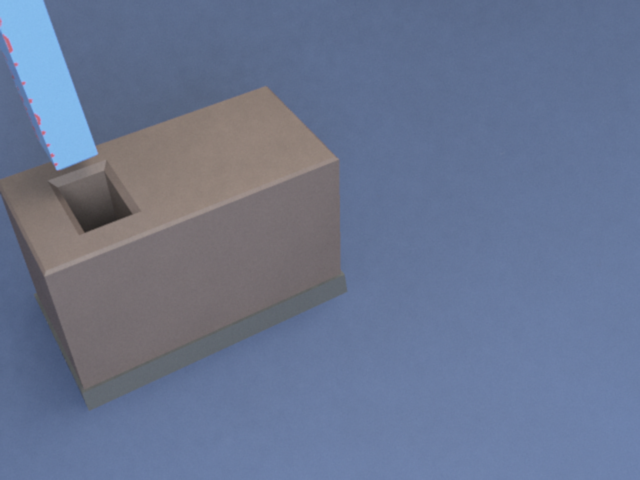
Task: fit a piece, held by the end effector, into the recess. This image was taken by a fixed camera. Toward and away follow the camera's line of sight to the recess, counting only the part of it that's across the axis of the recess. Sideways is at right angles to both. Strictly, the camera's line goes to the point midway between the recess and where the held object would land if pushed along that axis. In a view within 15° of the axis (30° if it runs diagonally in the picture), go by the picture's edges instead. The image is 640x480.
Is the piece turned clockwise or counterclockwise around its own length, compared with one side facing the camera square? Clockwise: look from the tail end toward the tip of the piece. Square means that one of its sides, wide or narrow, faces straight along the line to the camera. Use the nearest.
Counterclockwise

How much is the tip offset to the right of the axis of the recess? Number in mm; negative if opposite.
-3.1

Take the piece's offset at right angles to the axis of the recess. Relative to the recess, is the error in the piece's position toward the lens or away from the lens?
Away from the lens

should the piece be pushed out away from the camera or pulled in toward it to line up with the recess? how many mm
pulled in toward the camera, 13.2 mm

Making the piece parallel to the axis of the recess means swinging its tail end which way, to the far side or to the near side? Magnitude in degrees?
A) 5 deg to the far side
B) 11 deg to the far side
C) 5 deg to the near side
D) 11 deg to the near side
C

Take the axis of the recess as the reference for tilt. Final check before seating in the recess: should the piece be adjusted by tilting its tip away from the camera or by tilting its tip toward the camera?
It should be adjusted by tilting its tip 5° away from the camera.

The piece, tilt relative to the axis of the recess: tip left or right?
Right

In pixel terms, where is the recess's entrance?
[93, 195]

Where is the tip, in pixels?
[67, 147]

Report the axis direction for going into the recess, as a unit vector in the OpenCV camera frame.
[0.03, 0.72, 0.69]

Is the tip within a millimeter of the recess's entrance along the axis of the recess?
No

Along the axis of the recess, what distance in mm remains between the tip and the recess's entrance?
7.2 mm

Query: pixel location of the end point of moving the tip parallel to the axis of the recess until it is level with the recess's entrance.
[73, 168]

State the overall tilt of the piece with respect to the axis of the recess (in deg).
7

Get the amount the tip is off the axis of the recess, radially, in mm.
13.6
